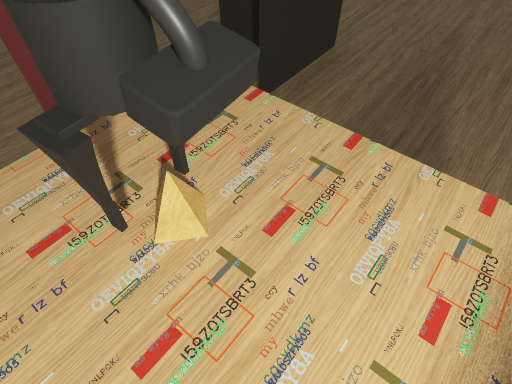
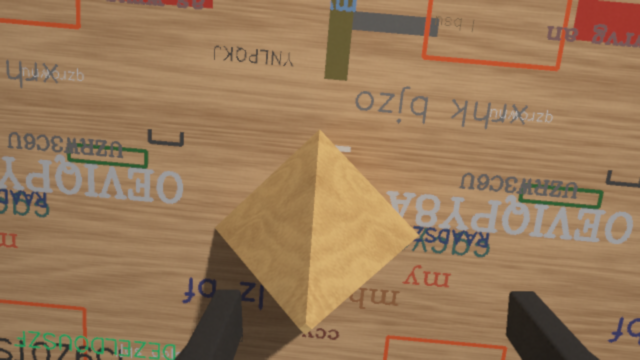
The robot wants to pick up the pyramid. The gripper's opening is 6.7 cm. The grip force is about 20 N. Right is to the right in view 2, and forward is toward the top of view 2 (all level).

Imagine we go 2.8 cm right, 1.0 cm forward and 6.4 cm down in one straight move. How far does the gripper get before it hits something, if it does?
About 0.7 cm
